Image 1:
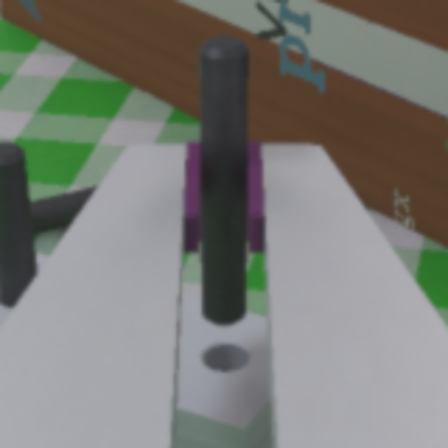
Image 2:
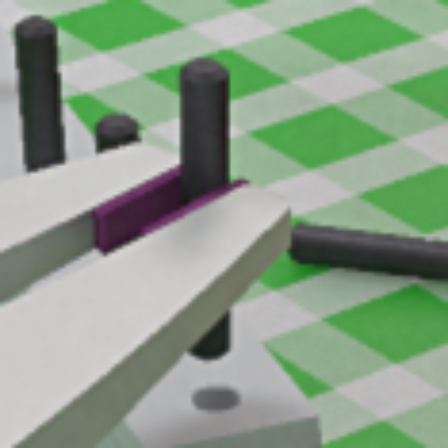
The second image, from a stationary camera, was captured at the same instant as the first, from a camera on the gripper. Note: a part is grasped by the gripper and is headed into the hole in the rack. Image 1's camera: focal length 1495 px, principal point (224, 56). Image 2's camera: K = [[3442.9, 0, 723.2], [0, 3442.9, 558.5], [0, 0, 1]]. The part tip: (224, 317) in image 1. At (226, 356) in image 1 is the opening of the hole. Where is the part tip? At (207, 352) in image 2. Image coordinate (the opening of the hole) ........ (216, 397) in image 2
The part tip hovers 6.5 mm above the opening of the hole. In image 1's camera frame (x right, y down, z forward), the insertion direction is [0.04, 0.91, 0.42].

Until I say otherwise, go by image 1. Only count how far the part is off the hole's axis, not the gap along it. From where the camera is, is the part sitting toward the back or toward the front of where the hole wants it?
front

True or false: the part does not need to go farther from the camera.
False

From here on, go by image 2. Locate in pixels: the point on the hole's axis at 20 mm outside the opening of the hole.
(208, 245)

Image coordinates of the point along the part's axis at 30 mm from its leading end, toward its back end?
(204, 118)

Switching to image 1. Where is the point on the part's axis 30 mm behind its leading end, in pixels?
(224, 95)

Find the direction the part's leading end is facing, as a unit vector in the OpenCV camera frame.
[0.00, 0.91, 0.42]

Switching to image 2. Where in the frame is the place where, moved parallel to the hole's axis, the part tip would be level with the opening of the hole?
(210, 401)

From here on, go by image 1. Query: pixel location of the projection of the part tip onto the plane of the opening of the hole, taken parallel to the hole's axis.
(226, 361)

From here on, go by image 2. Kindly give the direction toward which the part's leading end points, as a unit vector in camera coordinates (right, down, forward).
[-0.07, 0.83, 0.55]

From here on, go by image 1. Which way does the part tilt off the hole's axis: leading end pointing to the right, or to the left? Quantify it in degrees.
Left, 2°
